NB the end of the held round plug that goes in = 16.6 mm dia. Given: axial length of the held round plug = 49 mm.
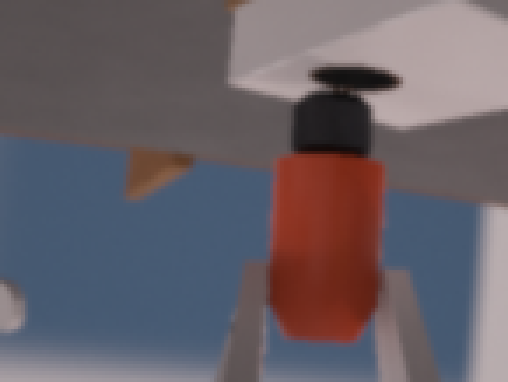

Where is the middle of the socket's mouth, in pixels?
[355, 79]
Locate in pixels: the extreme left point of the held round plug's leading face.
[305, 95]
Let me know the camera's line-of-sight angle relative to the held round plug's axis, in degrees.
76°
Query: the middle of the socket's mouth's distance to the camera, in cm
16.4 cm
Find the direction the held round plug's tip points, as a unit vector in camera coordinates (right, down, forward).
[0.06, -1.00, 0.03]
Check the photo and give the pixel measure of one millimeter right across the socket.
4.8
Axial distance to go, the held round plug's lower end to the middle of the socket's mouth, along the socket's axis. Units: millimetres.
4.2 mm
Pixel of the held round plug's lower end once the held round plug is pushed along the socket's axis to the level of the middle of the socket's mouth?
[335, 77]
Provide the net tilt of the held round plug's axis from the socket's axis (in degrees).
2°
